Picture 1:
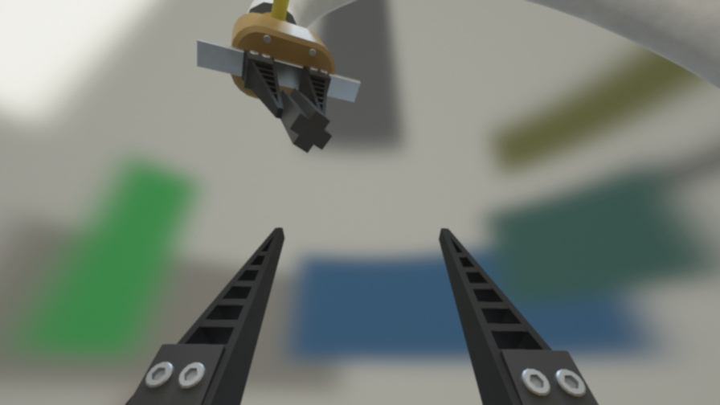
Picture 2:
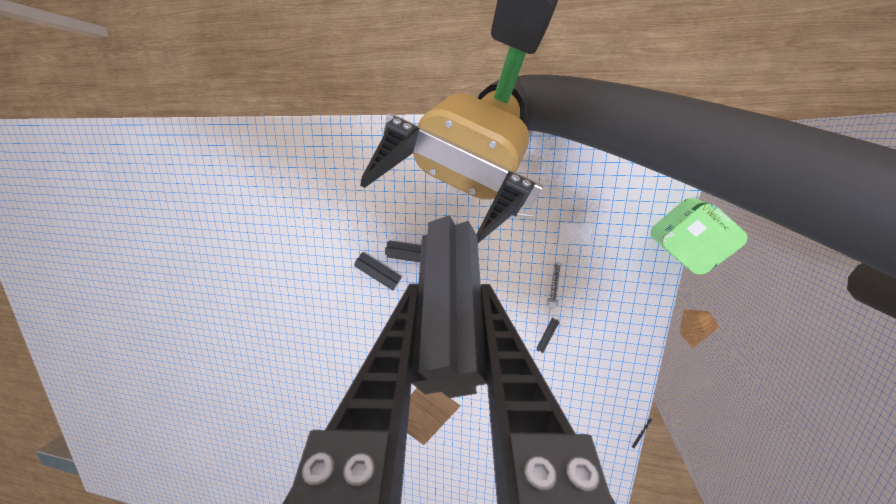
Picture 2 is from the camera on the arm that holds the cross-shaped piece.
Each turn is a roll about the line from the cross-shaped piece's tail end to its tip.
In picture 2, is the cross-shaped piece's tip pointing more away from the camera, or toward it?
away
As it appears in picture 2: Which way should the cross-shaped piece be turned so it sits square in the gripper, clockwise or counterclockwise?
clockwise
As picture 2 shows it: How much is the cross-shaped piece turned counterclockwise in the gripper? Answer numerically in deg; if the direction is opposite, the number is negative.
+24
